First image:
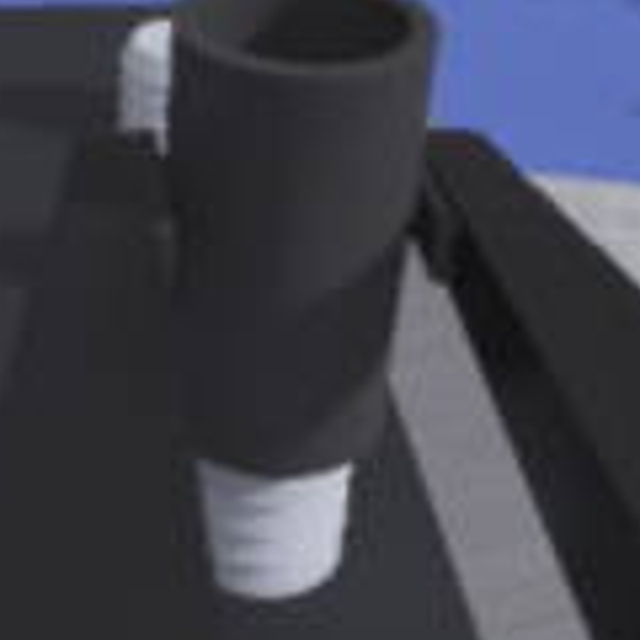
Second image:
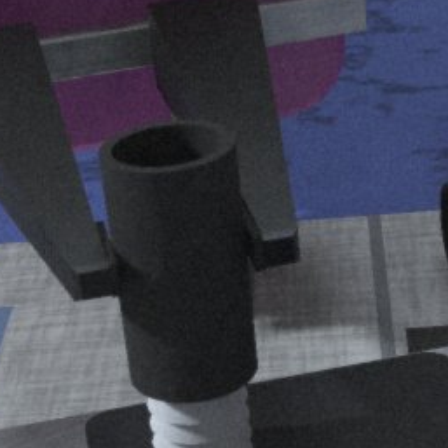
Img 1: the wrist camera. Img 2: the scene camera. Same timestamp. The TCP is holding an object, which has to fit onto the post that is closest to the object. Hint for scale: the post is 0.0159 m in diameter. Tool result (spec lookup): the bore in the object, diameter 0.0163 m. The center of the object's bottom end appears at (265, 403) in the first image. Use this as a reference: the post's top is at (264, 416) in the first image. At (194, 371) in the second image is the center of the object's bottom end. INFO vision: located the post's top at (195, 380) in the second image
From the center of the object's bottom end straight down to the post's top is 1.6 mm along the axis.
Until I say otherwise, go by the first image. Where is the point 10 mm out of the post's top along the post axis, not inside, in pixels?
(273, 326)
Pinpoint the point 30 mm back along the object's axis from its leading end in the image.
(294, 106)
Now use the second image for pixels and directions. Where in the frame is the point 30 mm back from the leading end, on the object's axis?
(172, 194)
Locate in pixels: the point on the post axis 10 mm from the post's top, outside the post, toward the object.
(188, 323)
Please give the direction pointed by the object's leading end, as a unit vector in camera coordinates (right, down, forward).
[0.11, 0.87, 0.49]
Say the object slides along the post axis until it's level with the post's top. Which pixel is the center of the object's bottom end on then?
(195, 380)
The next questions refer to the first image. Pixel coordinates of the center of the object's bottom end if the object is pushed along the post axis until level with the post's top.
(264, 416)
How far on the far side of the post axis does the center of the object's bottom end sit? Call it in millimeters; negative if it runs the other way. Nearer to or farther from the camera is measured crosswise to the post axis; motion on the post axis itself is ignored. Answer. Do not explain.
0
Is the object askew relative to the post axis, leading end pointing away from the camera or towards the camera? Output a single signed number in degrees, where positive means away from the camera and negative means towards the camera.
0
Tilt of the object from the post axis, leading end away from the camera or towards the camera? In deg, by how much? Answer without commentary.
0°
